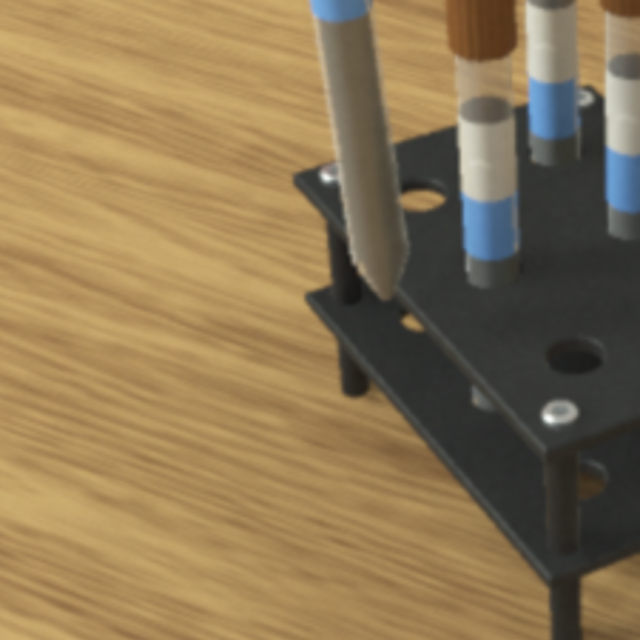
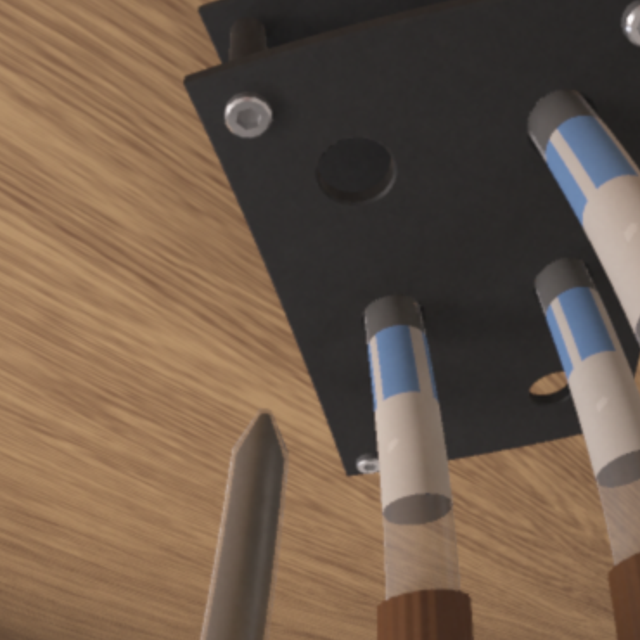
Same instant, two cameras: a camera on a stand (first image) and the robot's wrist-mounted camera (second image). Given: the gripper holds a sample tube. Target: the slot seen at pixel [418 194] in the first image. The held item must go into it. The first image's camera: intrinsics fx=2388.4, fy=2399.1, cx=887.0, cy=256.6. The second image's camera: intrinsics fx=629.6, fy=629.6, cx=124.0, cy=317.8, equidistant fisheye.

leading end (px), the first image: (387,296)
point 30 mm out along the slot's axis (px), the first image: (408,35)
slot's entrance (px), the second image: (356,172)
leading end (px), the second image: (265,412)
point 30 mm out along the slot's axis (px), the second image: (393,379)
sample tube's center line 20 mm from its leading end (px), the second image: (250,532)
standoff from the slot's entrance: 7.3 mm
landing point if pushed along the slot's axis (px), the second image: (266,373)
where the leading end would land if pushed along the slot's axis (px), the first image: (390,335)

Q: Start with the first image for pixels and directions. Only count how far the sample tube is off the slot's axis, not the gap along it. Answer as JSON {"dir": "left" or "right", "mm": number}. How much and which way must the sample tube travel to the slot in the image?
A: {"dir": "right", "mm": 6.0}

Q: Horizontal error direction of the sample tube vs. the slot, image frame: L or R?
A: L

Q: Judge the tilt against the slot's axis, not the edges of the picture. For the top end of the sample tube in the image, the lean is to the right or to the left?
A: left

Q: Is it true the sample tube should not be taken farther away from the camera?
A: No
